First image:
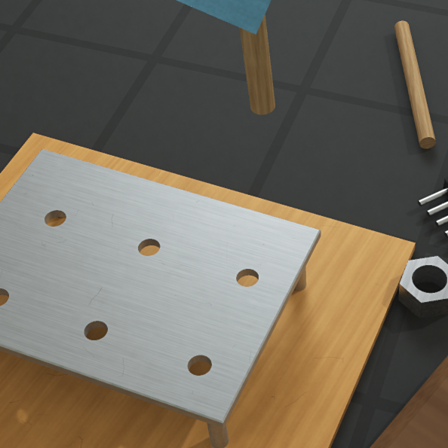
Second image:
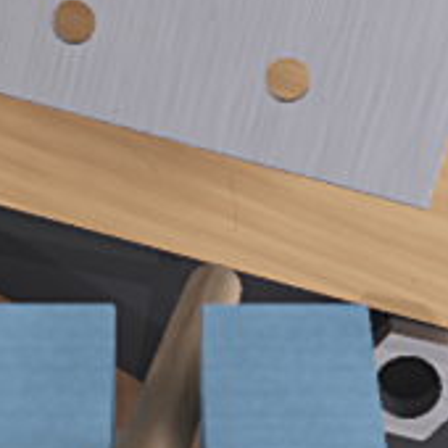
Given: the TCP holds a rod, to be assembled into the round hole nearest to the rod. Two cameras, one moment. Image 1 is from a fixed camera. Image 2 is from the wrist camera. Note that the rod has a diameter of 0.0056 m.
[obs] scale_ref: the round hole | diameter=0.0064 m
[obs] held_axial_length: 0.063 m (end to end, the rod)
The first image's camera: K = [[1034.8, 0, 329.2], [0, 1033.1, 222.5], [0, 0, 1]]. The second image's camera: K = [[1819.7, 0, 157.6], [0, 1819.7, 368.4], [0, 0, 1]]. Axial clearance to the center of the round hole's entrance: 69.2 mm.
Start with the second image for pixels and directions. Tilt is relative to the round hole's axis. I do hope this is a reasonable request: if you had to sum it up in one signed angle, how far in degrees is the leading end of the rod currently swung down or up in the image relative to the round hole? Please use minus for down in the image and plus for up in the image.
-2°

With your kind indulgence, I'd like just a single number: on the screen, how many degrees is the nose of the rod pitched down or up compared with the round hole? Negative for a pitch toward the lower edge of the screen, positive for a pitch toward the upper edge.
-2°

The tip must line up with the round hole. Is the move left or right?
Right

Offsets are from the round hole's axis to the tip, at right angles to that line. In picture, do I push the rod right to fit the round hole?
Yes

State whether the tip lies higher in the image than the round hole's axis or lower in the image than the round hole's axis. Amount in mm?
8.6 mm lower
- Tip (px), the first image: (262, 106)
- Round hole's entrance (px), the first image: (247, 277)
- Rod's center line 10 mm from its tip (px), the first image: (258, 72)
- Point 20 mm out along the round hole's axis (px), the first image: (242, 231)
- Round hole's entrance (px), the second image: (287, 80)
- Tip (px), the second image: (213, 288)
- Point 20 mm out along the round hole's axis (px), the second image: (277, 110)
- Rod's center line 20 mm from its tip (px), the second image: (193, 344)
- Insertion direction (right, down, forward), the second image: [0.13, -0.34, 0.93]
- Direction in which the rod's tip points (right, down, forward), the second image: [0.13, -0.30, 0.94]
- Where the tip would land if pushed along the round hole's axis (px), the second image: (264, 140)
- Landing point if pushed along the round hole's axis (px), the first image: (276, 289)

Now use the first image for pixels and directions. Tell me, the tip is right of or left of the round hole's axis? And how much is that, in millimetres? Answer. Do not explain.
7.6 mm right
